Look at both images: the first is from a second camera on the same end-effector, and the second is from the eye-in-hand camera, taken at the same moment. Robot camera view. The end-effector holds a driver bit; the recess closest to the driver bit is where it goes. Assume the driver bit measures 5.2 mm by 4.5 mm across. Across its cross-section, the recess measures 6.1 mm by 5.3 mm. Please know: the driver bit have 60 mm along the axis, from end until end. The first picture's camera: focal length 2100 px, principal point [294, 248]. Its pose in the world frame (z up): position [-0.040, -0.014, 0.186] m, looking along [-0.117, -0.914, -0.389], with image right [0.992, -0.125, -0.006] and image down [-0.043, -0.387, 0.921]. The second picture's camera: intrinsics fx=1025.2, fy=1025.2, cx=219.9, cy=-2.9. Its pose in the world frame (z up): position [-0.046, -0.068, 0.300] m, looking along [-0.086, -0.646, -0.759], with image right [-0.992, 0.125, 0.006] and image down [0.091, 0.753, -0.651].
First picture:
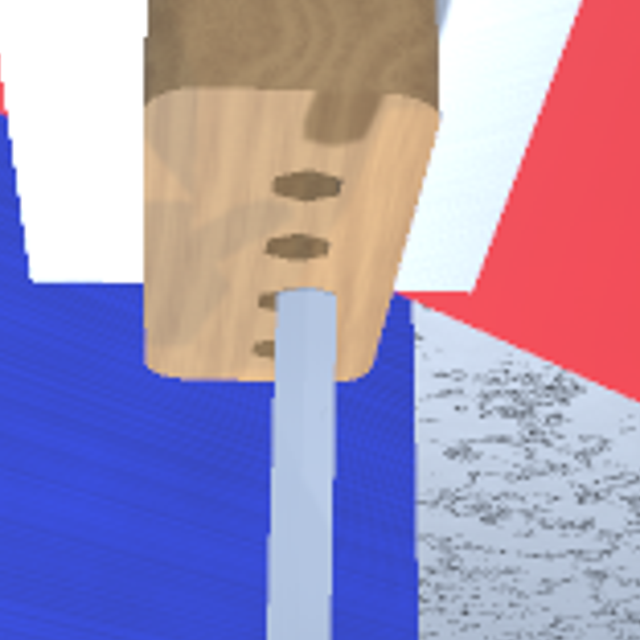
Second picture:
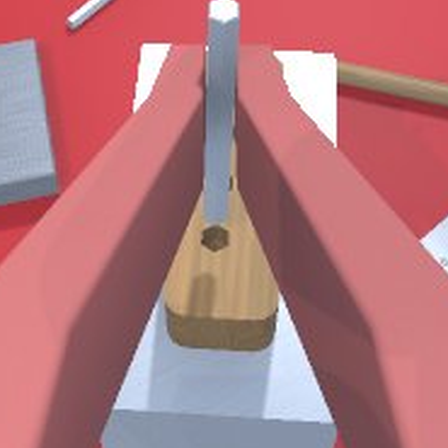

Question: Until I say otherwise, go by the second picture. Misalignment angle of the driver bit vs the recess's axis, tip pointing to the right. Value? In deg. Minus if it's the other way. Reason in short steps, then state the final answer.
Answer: Tip at [215, 214]
50 mm back along its center line: [222, 52]
If it were straight, that would be at [216, 52]
The difference has a component of 6.1 px to the right
At about 6.62 px/mm, that's 6.1 / 6.62 = 0.9 mm
Its rear end leans asin(0.9 / 50) = 1° that way, so its tip points to the left
Answer: -1

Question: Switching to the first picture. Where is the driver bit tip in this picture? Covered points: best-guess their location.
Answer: [306, 297]

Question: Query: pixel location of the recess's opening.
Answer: [307, 186]

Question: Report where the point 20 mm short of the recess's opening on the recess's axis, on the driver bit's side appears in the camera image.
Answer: [306, 432]

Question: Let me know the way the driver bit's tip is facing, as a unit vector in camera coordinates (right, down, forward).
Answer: [0.02, -0.92, 0.39]

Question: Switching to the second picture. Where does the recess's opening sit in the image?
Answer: [215, 238]

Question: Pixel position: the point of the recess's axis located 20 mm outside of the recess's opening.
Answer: [215, 185]

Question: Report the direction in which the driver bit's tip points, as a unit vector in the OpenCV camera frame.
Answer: [-0.02, 0.65, 0.76]

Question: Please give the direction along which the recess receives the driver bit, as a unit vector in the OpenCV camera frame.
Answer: [-0.01, 0.65, 0.76]

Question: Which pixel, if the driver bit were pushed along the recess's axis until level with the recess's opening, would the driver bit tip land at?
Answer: [215, 237]

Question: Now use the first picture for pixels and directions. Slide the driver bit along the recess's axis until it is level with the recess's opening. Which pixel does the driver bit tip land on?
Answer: [307, 186]
